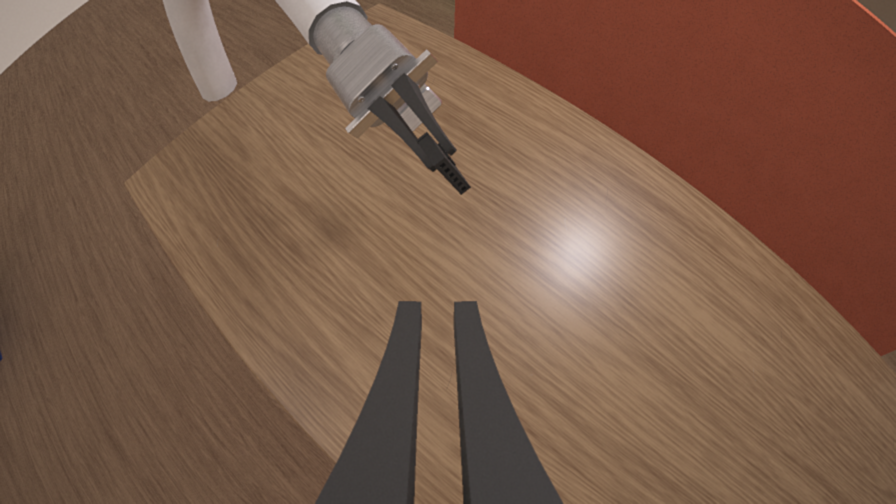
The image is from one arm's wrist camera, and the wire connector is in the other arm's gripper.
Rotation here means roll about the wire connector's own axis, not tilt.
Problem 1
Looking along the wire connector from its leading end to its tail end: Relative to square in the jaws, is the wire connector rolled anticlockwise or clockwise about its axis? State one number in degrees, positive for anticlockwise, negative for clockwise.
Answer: -6
